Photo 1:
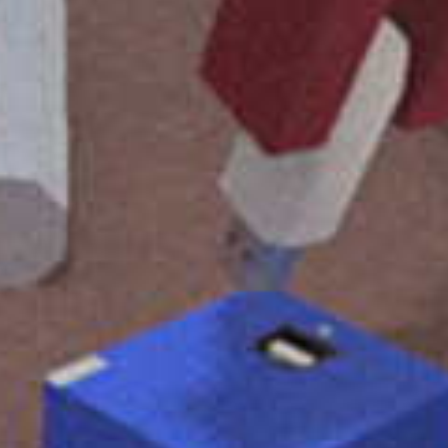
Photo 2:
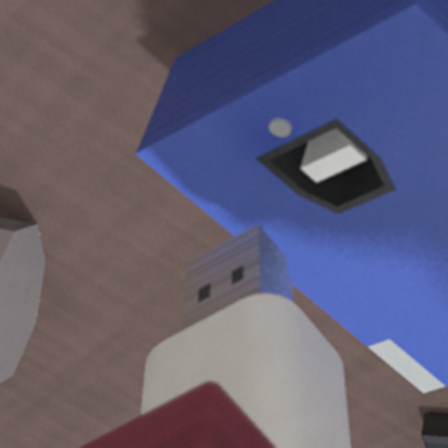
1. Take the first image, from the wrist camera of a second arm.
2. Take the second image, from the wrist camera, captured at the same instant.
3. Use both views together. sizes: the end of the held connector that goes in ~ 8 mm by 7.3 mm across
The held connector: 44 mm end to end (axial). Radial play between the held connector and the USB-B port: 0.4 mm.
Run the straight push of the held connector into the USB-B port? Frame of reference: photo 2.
Not yet. Swing the held connector's back end 11° left and 17° away from the camera, pivoting on its tip. Roll it 10° counterclockwise, as seen from its back end. Move the held connector 5.3 mm right and 7.2 mm toward the camera. Then slide it straight in.

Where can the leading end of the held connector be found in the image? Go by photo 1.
(246, 272)

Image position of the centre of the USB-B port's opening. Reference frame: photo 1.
(291, 348)

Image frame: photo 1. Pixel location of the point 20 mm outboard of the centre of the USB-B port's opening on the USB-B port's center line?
(302, 215)

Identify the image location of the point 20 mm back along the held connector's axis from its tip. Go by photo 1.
(295, 165)

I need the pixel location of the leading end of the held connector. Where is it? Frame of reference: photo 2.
(244, 268)

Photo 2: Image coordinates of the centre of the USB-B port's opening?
(331, 170)

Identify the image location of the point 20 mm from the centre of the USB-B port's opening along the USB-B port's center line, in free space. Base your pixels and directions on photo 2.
(282, 358)

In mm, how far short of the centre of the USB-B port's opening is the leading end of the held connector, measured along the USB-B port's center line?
7.9 mm

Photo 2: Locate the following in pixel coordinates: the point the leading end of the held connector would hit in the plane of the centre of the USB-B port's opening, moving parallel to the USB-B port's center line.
(264, 201)

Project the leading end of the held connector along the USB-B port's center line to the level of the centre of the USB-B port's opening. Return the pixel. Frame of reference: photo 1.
(243, 323)

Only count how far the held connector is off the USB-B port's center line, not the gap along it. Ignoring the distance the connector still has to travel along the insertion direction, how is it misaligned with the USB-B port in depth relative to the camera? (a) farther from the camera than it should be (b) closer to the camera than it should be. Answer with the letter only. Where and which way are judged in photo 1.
a
